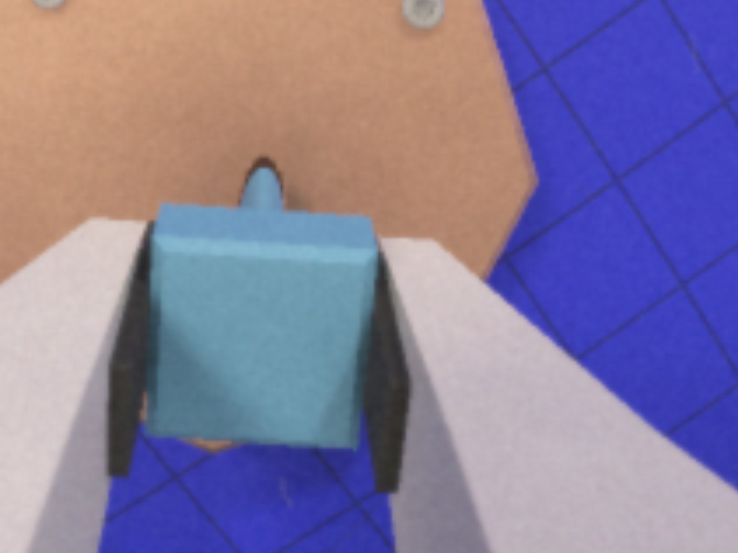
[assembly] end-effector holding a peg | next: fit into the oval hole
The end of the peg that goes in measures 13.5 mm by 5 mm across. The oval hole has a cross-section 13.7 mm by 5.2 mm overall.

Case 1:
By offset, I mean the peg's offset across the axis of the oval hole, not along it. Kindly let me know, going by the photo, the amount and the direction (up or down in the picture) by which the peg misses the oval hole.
Up, 1.1 mm
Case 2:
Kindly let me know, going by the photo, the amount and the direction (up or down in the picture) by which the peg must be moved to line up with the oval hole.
Down, 1.1 mm
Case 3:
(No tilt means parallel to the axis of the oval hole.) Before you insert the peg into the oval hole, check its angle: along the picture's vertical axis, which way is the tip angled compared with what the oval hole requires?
Up
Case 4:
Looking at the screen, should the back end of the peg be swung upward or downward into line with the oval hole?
upward
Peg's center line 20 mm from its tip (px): (259, 290)
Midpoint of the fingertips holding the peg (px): (259, 273)
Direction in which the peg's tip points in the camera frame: [0.02, -0.26, 0.97]
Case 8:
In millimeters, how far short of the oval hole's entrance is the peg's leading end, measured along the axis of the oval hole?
Hard to tell when looking along the axis: roughly 0 to 14 mm. A look from the side would help.
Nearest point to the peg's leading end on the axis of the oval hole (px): (261, 233)
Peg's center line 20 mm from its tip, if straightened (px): (261, 279)
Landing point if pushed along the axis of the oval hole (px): (260, 206)
